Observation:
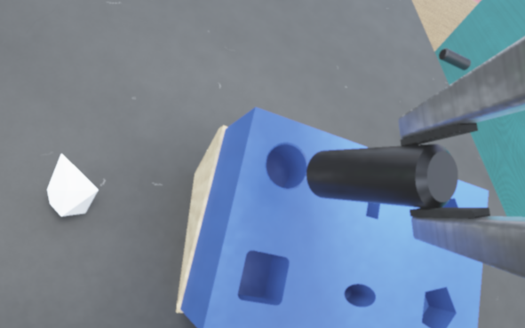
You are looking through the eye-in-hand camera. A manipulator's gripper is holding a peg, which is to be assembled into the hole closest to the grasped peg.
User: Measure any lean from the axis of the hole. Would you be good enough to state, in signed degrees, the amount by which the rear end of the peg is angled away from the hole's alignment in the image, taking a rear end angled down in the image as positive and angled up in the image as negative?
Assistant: +9°
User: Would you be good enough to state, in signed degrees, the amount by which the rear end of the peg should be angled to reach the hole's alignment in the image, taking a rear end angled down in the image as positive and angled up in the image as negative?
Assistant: -9°
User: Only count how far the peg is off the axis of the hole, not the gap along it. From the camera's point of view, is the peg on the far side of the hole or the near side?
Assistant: The far side
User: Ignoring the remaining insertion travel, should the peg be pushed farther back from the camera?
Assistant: No.
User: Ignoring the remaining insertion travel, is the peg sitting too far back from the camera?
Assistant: Yes.
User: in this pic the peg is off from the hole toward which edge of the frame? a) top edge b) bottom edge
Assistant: b
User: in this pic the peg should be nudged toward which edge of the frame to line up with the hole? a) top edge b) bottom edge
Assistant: a
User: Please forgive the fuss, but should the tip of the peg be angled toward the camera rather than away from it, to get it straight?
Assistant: No
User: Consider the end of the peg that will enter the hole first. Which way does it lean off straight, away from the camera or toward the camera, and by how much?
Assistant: Toward the camera, 7°
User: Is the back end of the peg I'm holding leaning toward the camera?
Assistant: No.
